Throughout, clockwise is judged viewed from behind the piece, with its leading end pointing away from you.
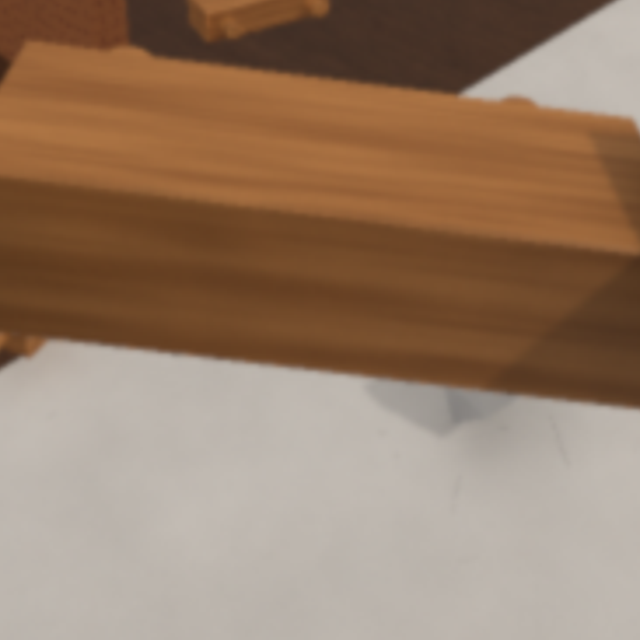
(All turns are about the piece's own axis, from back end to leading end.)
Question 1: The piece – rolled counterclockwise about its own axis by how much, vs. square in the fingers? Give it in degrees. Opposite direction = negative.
-8
